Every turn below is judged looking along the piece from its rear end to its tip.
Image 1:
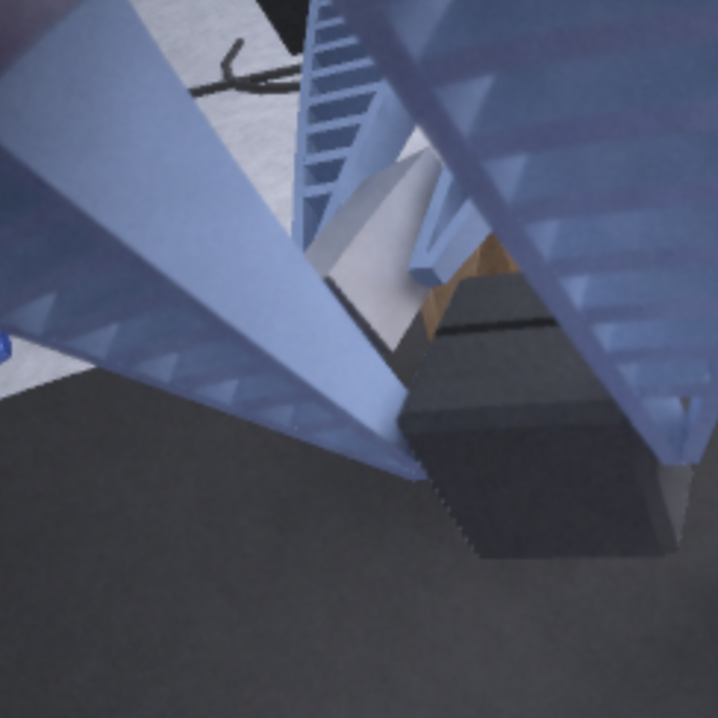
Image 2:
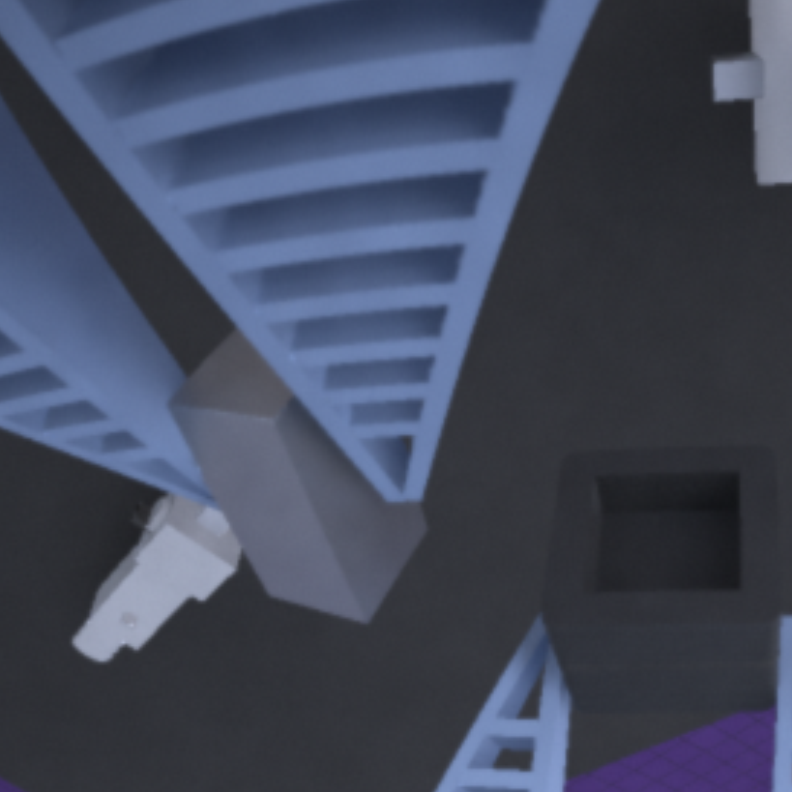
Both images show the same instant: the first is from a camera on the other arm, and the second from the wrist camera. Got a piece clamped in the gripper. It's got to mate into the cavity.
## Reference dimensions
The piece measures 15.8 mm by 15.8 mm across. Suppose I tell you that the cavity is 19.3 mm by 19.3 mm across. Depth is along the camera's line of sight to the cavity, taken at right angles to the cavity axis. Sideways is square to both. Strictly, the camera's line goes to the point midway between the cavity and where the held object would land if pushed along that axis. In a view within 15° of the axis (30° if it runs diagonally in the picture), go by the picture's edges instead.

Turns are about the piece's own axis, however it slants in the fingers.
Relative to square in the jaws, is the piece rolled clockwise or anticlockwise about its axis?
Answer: Clockwise
